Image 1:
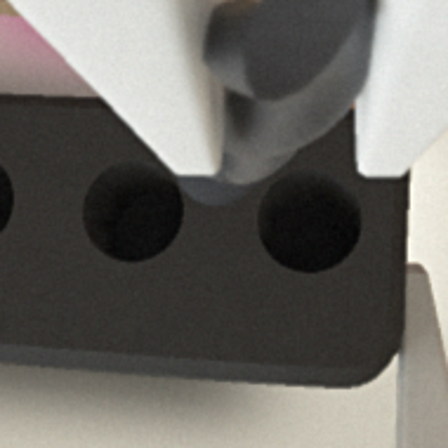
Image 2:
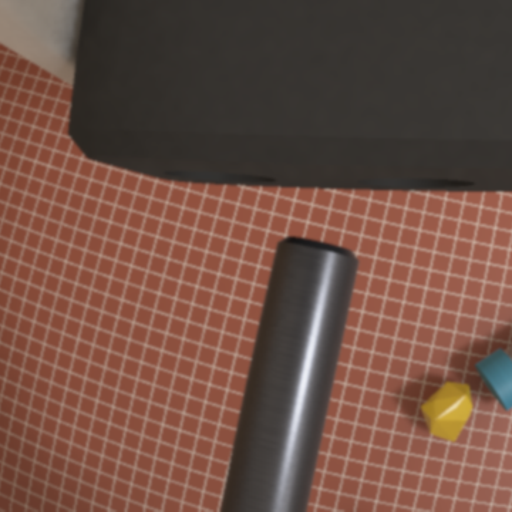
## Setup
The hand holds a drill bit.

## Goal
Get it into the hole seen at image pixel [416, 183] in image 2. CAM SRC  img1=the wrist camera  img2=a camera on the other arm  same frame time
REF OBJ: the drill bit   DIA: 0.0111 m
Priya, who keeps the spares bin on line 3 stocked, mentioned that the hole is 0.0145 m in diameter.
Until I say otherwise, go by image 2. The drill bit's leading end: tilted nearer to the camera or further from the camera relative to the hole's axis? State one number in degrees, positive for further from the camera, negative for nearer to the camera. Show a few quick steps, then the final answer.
If it were straight, the drill bit would be seen about 91° from end-on
It's seen about 85° from end-on
Its rear end leans 91 - 85 = 6° nearer to the camera, so its leading end points further from the camera
Answer: +6

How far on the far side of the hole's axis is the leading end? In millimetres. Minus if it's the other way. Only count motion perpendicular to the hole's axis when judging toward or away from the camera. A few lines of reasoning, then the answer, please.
Image 2: leading end at (320, 244), hole at (416, 183)
Image 1: leading end at (216, 164), hole at (132, 211)
Let g be the gap along the axis, d the offset away from image 2's camera, and s the offset to the right in image 2
s ≈ -12.0 mm
In image 2 it looks 8.3 mm out along the axis: 1.0 g + 0.08 d + 0.01 s = 8.3
In image 1 it looks -12.0 mm across the axis (down is positive): -0.82 d + 0.58 s = -12.0
Solving: g = 7.9 mm, d = 6.1 mm
Answer: +6.1

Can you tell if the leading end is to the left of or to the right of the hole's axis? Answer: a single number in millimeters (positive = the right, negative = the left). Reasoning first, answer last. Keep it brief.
Leading end at (320, 244), hole at (416, 183)
Gap along the axis ≈ 7.9 mm
Pushed straight in, it lands at (321, 184)
Its miss has a component of 94.3 px to the left
Scale that way ≈ 7.86 px/mm
Offset = 94.3 / 7.86 = 12.0 mm
Answer: -12.0

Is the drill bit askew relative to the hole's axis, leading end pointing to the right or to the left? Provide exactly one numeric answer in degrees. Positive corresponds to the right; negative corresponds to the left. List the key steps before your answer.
Leading end at (320, 244)
30 mm back along its center line: (272, 463)
If it were straight, that would be at (317, 462)
The difference has a component of 42.4 px to the left
At about 7.61 px/mm, that's 42.4 / 7.61 = 5.6 mm
Its rear end leans asin(5.6 / 30) = 11° that way, so its leading end points to the right
Answer: +11
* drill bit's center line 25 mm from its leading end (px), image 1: (228, 144)
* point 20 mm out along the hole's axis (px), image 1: (101, 182)
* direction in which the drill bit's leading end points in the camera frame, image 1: [-0.11, 0.09, 0.99]
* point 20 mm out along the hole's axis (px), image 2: (413, 344)
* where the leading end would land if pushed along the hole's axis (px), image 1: (222, 176)

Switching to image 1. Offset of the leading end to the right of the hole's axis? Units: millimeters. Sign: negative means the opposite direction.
+12.6

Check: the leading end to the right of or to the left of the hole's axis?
right

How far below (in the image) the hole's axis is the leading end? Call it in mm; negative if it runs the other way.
-4.8

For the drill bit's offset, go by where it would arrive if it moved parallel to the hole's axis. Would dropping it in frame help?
Yes
